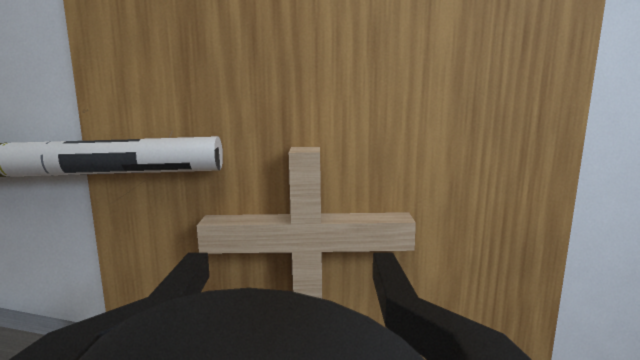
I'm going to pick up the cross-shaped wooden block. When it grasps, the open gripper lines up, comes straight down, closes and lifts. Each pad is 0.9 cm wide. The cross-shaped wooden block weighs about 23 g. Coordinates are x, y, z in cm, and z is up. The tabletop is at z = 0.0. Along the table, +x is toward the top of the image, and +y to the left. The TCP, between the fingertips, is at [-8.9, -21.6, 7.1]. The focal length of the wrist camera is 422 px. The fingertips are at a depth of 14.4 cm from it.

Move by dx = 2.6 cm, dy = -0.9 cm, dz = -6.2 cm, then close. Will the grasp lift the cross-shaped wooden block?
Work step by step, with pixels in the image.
Open fingertips: [257, 157] and [377, 157]
Their height above the table: 0.9 cm
Way in: clear.
The fingers overlap it by 0.6 cm from their tips.
Width at the pads: 1.4 cm
Once gripped, the pads press on it head-on.
Weight: about 23 g
Center of mass: [306, 232], 3.8 cm horizontally from the middle of where it's gripped
The pads can hold that.
Answer: Yes

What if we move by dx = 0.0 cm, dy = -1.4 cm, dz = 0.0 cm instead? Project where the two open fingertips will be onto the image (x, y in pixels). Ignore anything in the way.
[250, 265] and [414, 265]

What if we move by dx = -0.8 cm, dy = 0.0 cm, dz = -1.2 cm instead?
[218, 271] and [368, 272]

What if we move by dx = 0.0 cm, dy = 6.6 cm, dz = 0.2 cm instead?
[10, 267] and [176, 268]

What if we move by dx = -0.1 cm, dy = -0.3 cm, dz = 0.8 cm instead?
[210, 280] and [384, 280]
